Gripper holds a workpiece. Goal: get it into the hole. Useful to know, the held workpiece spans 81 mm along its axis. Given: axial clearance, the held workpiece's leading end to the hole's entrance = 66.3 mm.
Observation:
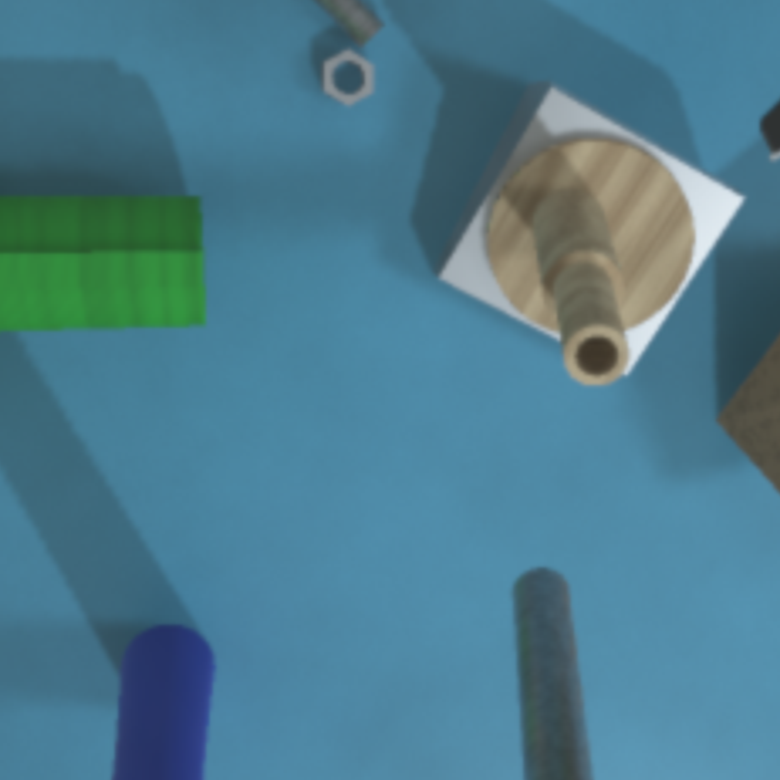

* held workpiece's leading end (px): [540, 592]
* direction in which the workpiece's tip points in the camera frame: [-0.10, -0.42, 0.90]
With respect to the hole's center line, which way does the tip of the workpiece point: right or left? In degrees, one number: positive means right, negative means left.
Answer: 0
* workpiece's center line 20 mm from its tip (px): [550, 690]
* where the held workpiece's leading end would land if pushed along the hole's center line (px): [519, 362]
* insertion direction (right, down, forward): [-0.09, -0.45, 0.89]
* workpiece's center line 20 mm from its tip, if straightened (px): [550, 694]
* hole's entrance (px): [596, 356]
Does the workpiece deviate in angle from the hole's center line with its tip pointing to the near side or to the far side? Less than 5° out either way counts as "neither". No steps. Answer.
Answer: neither
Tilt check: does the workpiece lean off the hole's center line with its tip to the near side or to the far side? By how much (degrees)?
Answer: 2° to the far side
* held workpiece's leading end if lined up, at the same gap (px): [643, 582]
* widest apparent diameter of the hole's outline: 44 px
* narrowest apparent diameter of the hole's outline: 40 px
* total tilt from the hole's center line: 2°
